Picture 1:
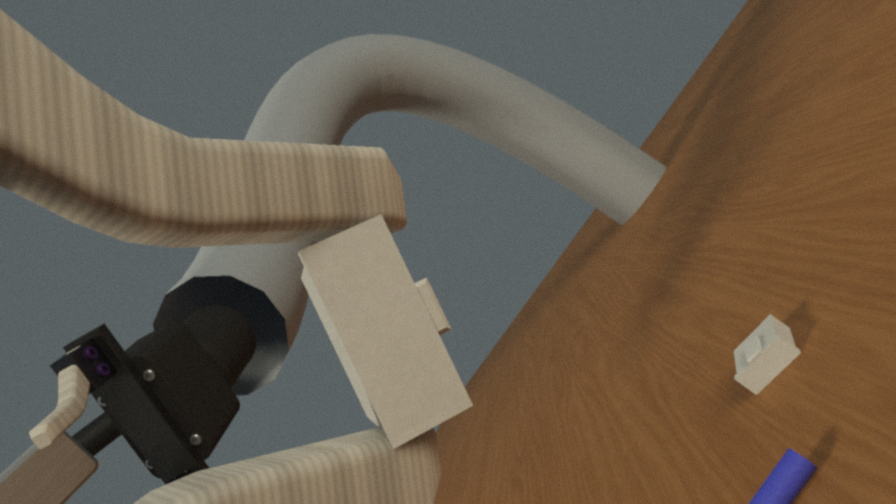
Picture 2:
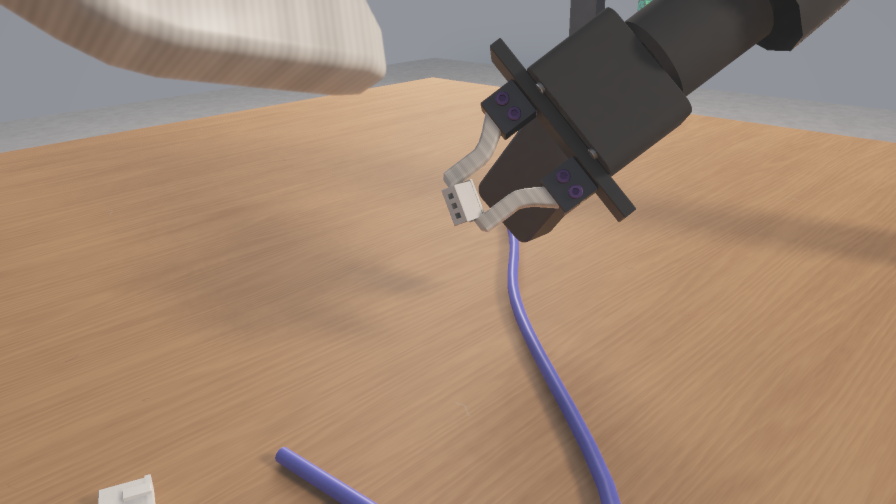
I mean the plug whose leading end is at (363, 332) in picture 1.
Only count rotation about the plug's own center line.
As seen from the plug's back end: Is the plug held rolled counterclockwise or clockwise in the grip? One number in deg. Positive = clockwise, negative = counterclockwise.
-18.2
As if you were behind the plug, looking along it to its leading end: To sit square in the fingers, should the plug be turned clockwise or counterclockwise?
clockwise
